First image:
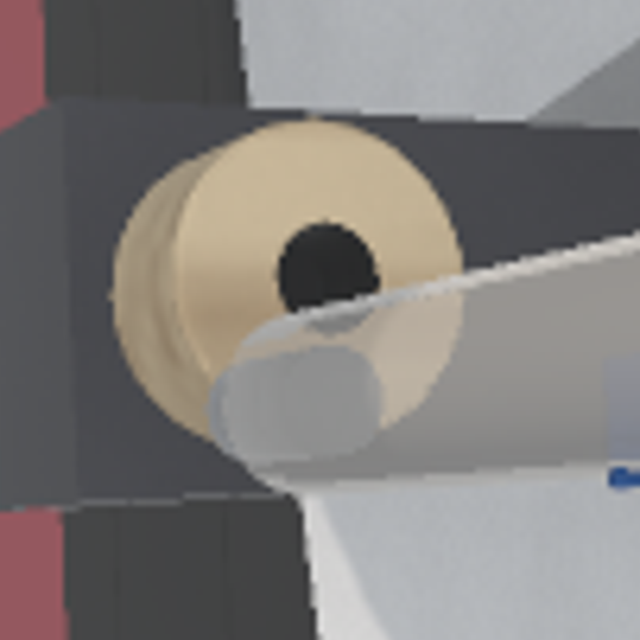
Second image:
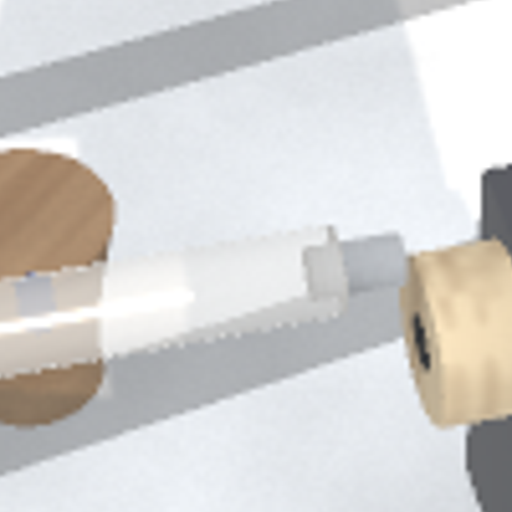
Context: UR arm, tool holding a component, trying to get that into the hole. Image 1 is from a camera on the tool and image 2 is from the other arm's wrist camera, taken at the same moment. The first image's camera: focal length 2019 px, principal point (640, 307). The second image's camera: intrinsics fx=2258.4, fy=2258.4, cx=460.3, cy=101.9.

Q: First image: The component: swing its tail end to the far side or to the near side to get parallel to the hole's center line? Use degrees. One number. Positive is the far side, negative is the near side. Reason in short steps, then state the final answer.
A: If it were straight, the component would be seen about 25° from end-on
It's seen about 25° from end-on
Its tail end leans 25 - 25 = 0°
Answer: 0
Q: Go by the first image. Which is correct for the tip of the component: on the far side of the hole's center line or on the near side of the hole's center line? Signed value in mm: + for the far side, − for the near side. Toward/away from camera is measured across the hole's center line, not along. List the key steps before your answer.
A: The first image: tip at (253, 411), hole at (328, 278)
The second image: tip at (401, 258), hole at (421, 342)
Let g be the gap along the axis, d the offset away from the first image's camera, and s the offset downward in the first image
s ≈ 6.1 mm
In the first image it looks -5.7 mm out along the axis: 0.46 g + 0.89 d - 0.05 s = -5.7
In the second image it looks 0.3 mm out along the axis: 0.98 g + 0.12 d + 0.15 s = 0.3
Solving: g = 0.1 mm, d = -6.1 mm
Answer: -6.1
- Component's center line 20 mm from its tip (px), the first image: (439, 385)
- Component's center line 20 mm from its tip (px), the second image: (204, 292)
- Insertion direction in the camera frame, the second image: [0.96, -0.16, 0.23]
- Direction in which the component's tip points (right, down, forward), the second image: [0.96, -0.16, 0.22]
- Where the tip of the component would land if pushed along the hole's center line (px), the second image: (403, 257)
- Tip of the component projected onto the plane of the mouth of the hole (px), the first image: (251, 412)
